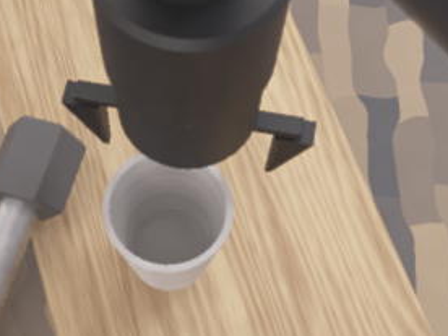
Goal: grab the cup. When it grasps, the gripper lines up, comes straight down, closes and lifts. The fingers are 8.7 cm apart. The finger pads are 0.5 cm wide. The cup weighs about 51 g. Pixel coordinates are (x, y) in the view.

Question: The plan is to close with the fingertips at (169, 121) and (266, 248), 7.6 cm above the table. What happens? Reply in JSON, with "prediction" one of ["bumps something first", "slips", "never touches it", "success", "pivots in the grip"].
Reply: {"prediction": "slips"}
